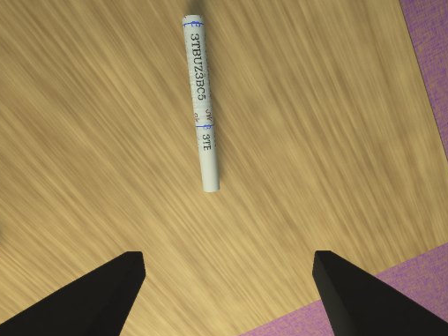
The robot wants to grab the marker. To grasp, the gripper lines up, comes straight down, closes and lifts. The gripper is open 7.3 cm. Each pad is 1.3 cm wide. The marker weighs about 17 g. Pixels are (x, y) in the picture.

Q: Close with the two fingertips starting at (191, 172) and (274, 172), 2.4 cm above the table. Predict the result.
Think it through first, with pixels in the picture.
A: Way in: clear.
Between the pads: nothing. They close 0.7 cm short of it.
Answer: The fingers miss it, and close on air.
